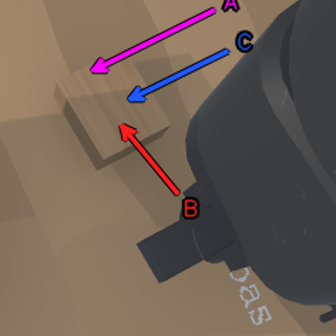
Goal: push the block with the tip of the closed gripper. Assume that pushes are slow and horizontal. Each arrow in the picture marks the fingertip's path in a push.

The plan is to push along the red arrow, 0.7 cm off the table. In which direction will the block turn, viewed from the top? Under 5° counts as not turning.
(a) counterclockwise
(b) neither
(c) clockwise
b
